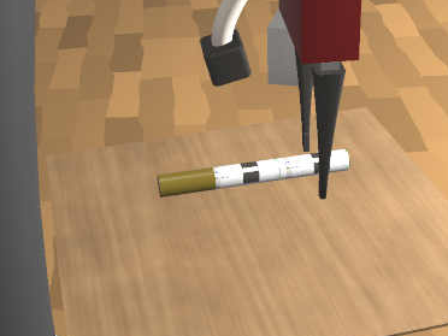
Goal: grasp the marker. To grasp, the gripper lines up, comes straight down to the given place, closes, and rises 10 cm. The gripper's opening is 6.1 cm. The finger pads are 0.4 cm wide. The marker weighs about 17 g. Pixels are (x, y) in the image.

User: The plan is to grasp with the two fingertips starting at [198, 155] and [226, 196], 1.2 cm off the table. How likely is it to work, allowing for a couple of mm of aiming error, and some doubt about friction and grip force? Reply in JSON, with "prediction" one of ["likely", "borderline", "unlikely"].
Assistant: {"prediction": "borderline"}
